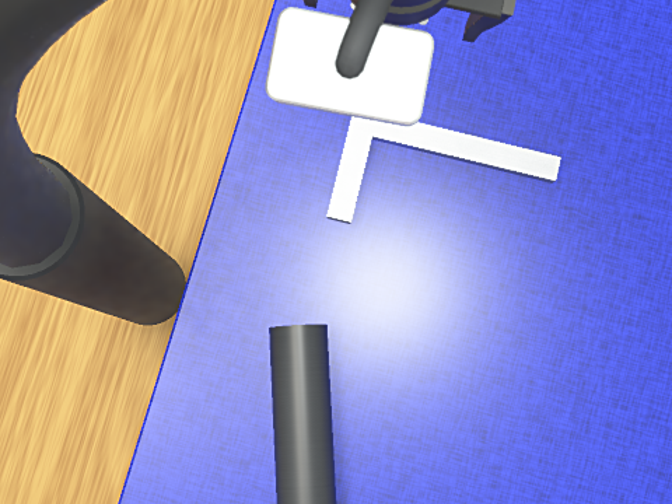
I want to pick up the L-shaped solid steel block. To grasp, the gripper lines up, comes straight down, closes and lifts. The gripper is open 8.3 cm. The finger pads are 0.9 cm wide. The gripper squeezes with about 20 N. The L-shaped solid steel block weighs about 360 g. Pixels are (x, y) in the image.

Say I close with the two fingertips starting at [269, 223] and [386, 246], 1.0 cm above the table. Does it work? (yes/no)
no
